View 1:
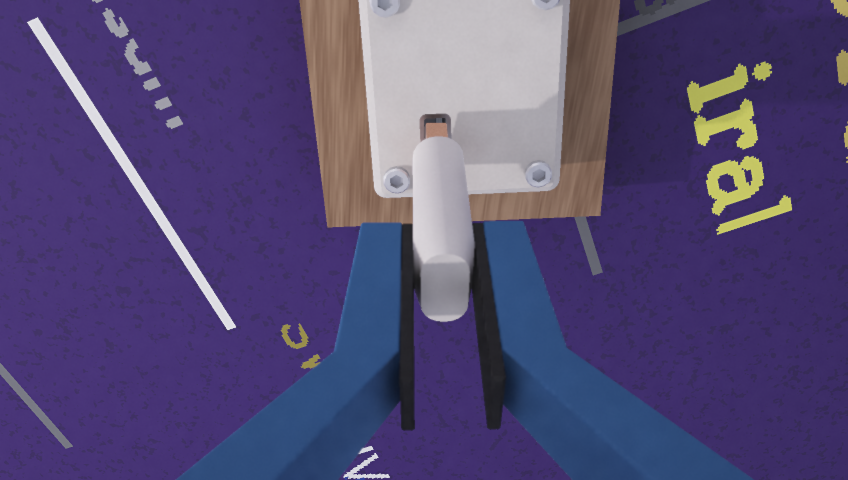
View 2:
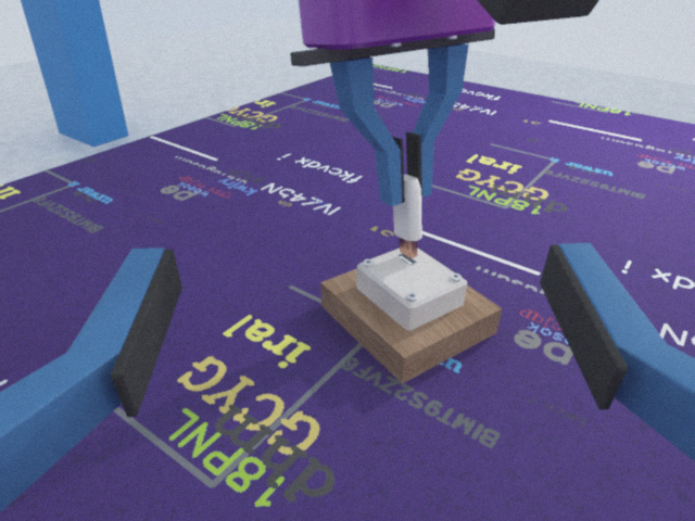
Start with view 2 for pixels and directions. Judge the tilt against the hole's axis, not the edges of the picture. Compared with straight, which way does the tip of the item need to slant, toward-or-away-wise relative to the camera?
Away from the camera
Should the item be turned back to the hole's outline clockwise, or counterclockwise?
counterclockwise
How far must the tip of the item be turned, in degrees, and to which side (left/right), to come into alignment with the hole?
6 degrees, left
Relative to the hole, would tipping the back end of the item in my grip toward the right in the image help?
Yes
